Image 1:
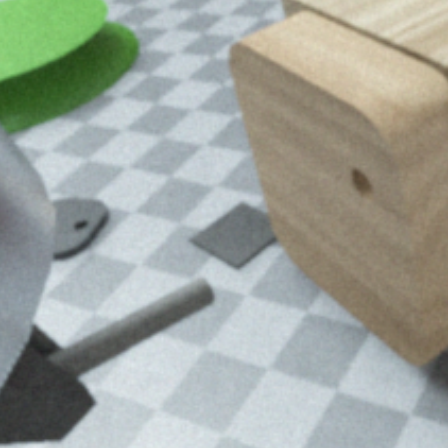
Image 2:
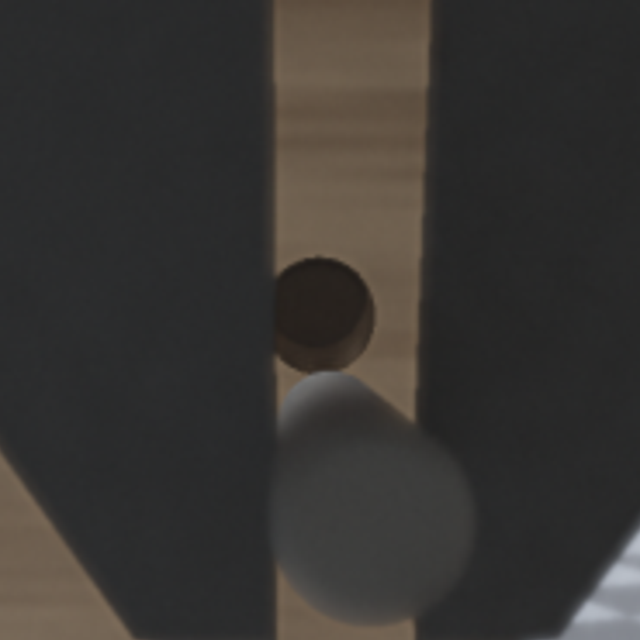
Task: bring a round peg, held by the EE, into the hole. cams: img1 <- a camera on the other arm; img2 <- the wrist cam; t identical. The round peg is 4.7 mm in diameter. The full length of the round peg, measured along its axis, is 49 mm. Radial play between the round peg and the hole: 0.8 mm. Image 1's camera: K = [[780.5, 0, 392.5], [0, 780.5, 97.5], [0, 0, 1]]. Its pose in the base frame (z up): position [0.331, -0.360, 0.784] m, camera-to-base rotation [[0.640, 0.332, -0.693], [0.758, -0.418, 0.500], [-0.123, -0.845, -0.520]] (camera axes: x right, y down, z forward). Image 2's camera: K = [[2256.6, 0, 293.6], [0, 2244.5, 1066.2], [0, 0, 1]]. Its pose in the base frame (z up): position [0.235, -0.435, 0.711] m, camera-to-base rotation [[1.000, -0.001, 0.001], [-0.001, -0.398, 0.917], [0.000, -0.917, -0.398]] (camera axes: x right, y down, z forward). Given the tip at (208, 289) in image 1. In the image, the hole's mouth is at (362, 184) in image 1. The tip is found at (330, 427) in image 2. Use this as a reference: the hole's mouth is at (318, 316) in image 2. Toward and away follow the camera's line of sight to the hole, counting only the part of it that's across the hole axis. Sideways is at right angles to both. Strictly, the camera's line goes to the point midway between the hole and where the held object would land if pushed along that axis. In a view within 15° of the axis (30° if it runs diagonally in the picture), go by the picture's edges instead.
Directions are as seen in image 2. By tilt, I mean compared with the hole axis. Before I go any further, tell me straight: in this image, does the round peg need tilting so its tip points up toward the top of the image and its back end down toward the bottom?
Yes

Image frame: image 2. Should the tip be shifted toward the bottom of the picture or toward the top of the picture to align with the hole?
up

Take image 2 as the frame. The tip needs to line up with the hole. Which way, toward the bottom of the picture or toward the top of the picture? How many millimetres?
up, 1.9 mm

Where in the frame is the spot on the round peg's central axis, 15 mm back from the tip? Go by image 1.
(118, 337)

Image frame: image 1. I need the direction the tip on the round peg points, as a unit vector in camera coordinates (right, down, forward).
[0.76, -0.35, 0.55]

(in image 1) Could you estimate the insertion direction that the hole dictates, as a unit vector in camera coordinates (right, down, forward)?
[0.76, -0.42, 0.50]

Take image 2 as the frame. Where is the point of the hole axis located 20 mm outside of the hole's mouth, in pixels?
(323, 354)

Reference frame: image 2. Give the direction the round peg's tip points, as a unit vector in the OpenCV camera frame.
[-0.01, -0.32, 0.95]

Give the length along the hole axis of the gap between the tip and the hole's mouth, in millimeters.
31.8 mm

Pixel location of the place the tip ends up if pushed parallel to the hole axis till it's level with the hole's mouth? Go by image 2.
(321, 351)

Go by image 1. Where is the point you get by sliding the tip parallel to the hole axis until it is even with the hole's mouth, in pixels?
(364, 193)

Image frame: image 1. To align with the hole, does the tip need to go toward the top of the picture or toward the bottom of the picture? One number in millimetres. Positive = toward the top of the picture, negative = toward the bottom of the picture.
1.5

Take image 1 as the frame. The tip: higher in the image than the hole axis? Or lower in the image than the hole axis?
lower
